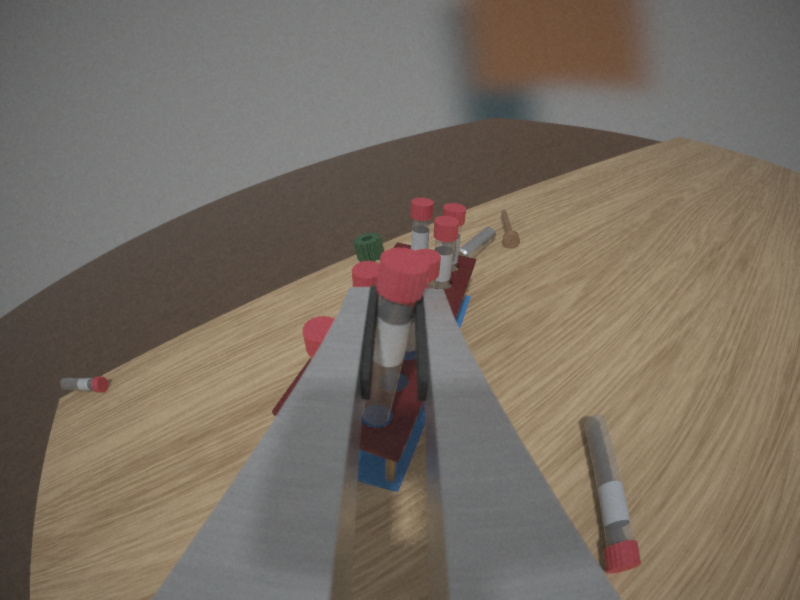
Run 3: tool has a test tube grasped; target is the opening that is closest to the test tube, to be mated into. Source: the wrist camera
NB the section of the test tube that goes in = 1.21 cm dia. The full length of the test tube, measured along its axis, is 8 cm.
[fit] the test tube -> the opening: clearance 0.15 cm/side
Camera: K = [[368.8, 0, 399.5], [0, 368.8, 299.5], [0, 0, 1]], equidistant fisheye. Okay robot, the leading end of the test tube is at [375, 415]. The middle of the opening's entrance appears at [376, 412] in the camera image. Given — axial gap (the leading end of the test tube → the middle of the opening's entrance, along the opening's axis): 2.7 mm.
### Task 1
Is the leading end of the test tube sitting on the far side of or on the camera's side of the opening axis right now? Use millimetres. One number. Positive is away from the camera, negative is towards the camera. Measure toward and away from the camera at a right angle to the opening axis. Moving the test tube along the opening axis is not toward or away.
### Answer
-3

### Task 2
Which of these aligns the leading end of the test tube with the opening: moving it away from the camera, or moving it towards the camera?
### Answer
away

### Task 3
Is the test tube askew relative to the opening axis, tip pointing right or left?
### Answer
left
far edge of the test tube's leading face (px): [375, 405]
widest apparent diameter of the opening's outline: 33 px
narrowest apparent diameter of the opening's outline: 27 px
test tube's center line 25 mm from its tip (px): [382, 379]
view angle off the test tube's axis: 34.7°
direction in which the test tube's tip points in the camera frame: [-0.16, 0.78, 0.60]
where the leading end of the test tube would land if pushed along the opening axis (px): [375, 418]
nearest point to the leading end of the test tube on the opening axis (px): [376, 409]
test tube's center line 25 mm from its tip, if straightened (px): [374, 379]
